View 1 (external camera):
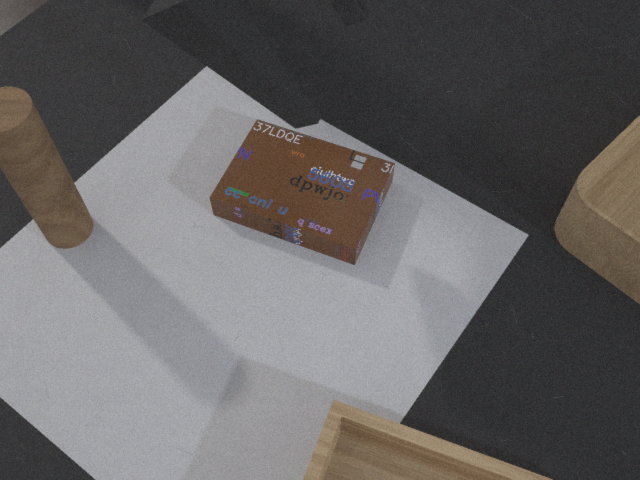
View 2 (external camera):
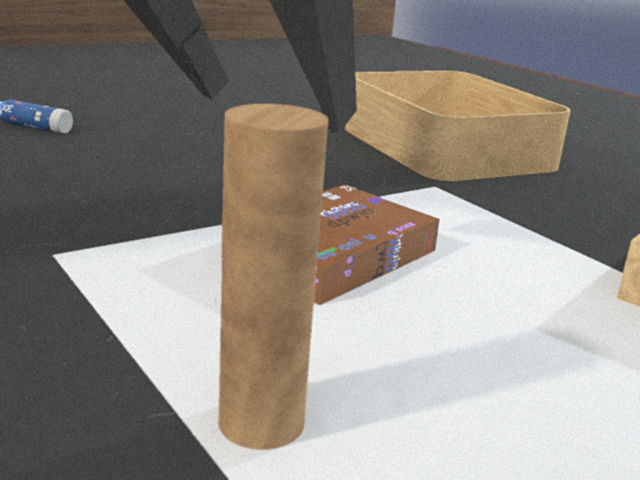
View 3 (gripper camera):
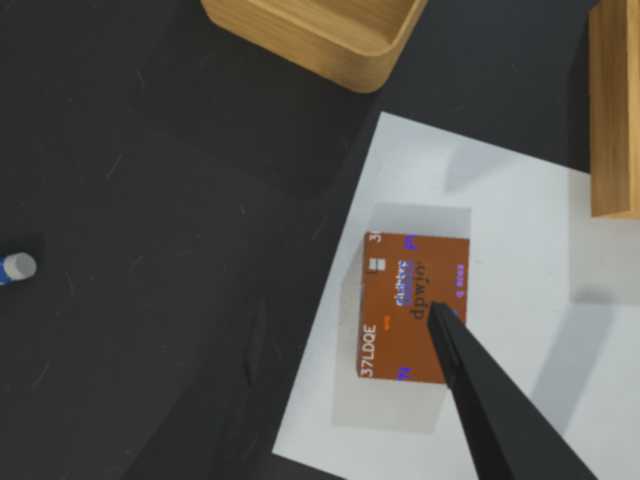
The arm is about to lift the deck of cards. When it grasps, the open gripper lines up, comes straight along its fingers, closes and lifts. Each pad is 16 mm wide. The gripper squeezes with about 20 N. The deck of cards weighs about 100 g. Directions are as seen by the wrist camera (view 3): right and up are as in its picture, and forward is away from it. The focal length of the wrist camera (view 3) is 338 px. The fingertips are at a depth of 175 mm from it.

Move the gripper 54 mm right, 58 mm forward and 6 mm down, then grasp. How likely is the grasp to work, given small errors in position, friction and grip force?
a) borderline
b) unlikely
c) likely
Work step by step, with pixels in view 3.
Open fingertips: [357, 300] and [479, 302]
Their height above the table: 11 mm
Way in: clear.
The fingers overlap it by 16 mm from their tips.
Width at the pads: 69 mm
Once gripped, the pads press on it head-on.
Weight: about 100 g
Center of mass: [411, 305]
The pads can hold that.
Answer: c

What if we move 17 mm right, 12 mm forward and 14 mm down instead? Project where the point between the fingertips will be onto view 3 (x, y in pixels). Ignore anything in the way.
[375, 332]
